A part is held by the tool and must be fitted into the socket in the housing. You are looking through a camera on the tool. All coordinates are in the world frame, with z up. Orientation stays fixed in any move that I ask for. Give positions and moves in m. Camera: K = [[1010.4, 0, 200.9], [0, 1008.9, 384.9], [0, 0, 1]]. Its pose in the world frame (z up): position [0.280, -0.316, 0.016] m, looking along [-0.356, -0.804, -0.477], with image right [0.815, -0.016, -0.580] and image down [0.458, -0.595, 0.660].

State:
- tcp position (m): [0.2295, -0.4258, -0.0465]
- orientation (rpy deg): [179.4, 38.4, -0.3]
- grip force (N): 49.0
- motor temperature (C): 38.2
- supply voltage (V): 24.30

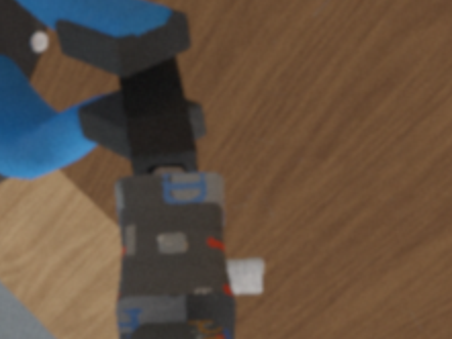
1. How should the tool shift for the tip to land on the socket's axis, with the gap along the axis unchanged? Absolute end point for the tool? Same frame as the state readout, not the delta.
[0.2295, -0.4292, -0.0462]
